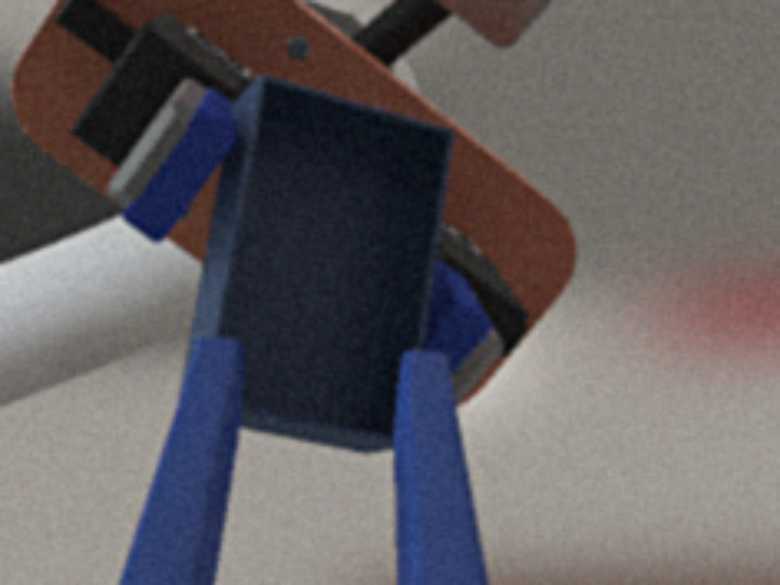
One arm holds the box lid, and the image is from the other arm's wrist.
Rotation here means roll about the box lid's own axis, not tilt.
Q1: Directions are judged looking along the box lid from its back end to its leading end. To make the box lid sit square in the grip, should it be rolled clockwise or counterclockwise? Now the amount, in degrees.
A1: Counterclockwise, 23 deg

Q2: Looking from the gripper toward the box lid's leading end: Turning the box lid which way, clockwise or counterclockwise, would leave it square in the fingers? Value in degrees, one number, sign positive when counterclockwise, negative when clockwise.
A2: 23

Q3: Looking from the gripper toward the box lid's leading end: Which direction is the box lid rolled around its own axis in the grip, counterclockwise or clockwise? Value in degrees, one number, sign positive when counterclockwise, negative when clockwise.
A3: -23

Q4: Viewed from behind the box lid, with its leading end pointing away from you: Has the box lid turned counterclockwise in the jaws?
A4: No
